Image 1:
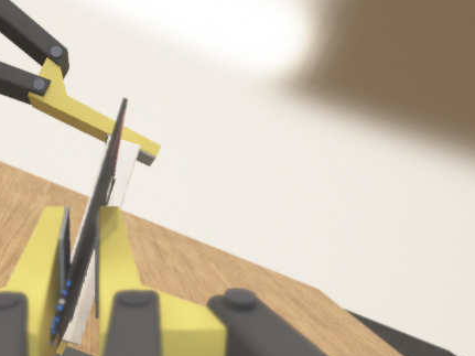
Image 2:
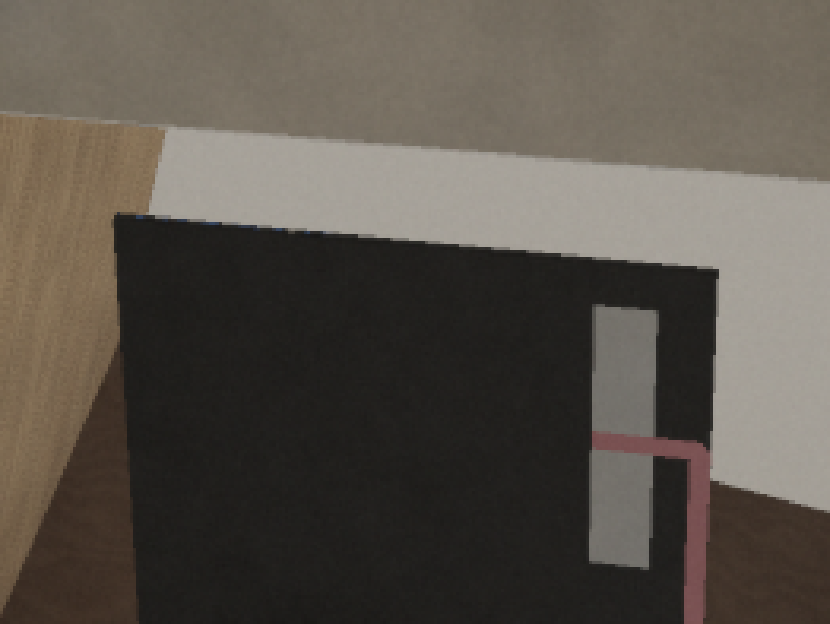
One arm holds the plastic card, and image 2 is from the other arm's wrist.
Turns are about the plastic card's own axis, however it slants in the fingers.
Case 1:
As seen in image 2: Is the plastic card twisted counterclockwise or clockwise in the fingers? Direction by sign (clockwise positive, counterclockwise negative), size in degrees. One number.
-18
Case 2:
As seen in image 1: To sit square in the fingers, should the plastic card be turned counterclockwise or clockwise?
counterclockwise
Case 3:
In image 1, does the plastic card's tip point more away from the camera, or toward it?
away
